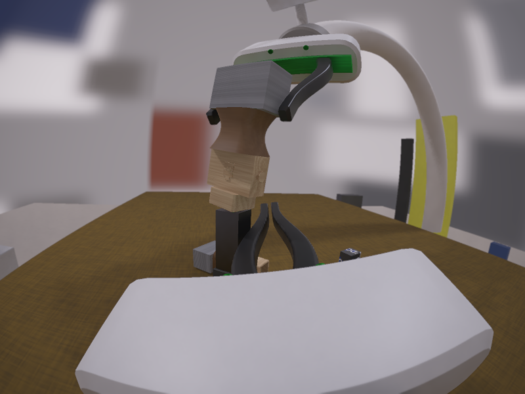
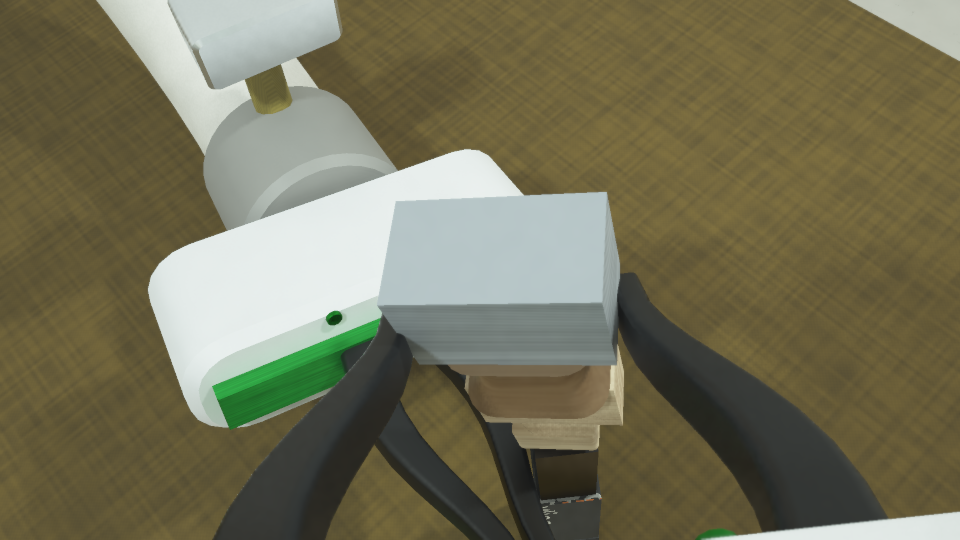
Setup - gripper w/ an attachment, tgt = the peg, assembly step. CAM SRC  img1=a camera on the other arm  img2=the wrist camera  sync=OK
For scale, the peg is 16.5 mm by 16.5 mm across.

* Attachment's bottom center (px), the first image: (231, 205)
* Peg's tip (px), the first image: (233, 209)
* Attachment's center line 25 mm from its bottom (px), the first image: (237, 165)
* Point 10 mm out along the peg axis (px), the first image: (234, 193)
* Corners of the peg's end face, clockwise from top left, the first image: (215, 209), (229, 205), (251, 209), (238, 213)
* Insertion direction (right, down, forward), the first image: [-0.05, 0.99, 0.15]
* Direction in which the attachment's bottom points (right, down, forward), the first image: [-0.16, 0.96, 0.21]
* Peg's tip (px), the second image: (562, 425)
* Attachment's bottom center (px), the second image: (560, 411)
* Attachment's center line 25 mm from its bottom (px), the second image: (545, 374)
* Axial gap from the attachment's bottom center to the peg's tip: 0.29 cm
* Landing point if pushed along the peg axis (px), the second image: (561, 415)
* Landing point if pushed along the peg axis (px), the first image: (231, 210)
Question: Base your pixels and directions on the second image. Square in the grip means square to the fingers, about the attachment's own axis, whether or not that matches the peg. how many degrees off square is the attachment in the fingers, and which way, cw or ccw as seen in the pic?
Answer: 11° cw
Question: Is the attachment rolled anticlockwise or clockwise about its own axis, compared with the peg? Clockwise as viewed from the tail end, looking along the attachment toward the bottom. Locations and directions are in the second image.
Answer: Clockwise
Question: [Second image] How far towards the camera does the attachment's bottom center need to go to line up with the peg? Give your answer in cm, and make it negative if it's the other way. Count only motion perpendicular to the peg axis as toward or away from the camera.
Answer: 0.27
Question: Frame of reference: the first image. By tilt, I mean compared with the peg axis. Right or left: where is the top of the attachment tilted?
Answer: right
